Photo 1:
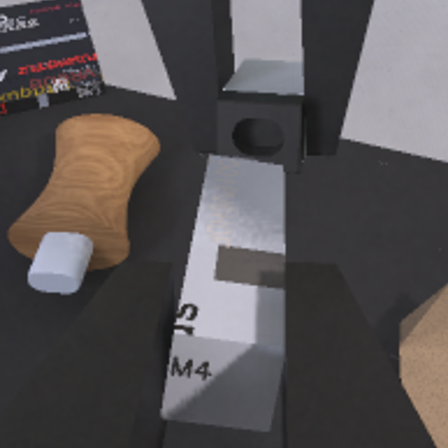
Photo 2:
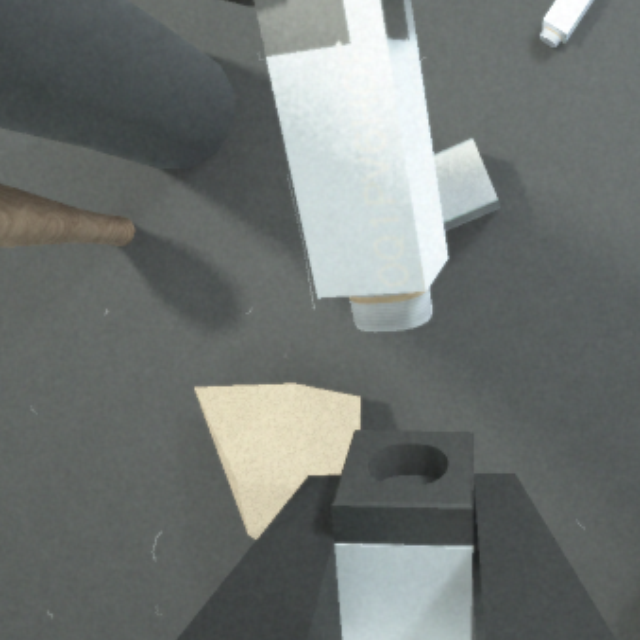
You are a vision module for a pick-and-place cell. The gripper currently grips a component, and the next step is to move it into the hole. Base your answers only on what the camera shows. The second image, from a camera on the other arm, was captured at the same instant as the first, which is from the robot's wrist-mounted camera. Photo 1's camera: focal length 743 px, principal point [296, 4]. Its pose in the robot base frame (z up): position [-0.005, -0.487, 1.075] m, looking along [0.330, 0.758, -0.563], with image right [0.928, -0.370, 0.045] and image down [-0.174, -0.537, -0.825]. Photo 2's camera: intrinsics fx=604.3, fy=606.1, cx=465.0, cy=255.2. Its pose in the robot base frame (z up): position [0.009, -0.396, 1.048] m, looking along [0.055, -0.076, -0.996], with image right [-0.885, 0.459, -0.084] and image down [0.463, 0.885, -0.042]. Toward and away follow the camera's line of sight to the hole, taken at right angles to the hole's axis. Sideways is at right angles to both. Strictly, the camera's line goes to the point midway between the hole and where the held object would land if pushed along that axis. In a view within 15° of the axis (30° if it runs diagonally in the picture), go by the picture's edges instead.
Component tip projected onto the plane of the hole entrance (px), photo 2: [399, 472]
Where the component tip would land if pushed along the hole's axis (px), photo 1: [263, 129]
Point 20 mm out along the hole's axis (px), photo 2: [404, 335]
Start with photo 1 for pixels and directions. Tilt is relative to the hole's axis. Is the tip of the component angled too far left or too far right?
Too far left
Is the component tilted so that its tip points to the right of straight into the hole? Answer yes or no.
no
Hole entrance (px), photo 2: [408, 463]
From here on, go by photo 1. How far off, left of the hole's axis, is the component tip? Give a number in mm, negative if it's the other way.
-0.3
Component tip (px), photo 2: [394, 319]
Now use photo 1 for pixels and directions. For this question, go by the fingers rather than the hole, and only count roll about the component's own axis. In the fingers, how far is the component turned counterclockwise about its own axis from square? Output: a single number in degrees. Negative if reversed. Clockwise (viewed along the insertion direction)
-9
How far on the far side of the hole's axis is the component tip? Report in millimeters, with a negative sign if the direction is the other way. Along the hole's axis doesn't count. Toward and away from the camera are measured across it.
-2.1
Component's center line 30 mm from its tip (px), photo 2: [349, 66]
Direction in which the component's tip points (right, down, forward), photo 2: [0.13, 0.95, 0.29]
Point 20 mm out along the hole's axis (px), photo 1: [240, 177]
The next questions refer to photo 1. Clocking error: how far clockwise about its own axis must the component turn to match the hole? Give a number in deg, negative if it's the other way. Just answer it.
-9
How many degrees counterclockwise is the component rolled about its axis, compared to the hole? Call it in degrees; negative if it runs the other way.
-9
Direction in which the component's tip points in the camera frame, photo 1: [-0.02, -0.25, 0.97]
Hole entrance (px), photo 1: [258, 137]
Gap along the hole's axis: 23.2 mm
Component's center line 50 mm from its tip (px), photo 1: [222, 381]
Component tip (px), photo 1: [242, 175]
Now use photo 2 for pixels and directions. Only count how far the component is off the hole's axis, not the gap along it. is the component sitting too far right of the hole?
no
